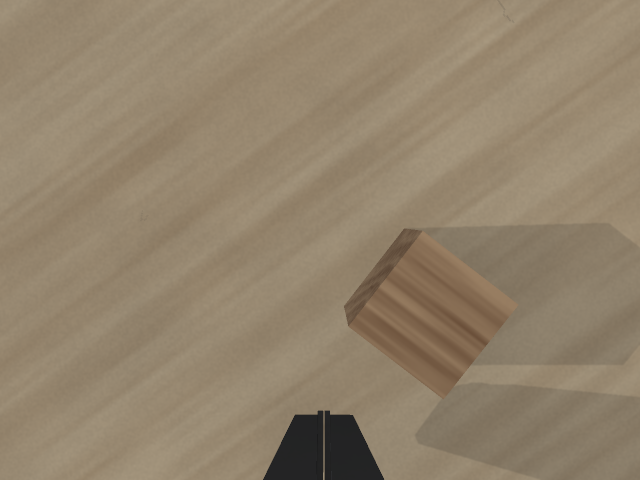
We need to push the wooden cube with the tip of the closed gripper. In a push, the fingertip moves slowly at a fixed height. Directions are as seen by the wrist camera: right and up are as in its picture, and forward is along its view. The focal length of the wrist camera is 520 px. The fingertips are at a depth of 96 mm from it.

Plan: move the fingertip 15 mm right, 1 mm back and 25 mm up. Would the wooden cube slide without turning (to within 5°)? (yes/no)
no

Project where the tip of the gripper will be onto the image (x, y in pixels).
[404, 302]

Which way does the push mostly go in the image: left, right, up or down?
up

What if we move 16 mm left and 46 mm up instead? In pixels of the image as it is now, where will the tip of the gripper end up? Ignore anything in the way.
[237, 187]
